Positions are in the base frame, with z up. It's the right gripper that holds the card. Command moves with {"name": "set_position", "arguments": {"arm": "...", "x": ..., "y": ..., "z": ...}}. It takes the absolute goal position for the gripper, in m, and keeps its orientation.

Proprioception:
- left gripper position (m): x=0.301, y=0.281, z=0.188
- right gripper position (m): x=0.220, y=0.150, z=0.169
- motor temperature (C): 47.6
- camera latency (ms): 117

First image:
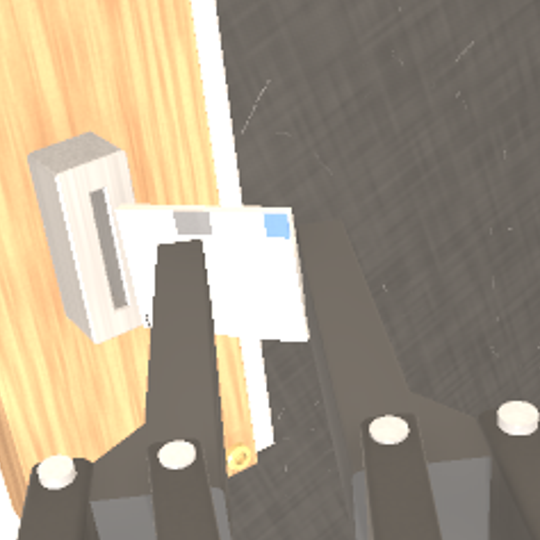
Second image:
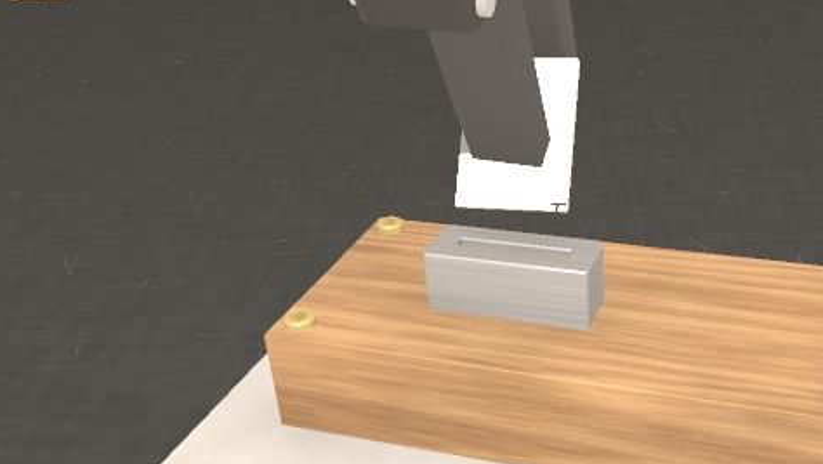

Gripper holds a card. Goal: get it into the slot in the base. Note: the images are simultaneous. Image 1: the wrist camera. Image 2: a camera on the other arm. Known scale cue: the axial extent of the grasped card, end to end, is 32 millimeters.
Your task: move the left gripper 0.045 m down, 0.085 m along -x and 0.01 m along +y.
{"name": "set_position", "arguments": {"arm": "left", "x": 0.216, "y": 0.291, "z": 0.143}}
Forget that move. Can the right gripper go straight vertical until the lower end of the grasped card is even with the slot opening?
{"name": "set_position", "arguments": {"arm": "right", "x": 0.220, "y": 0.150, "z": 0.160}}
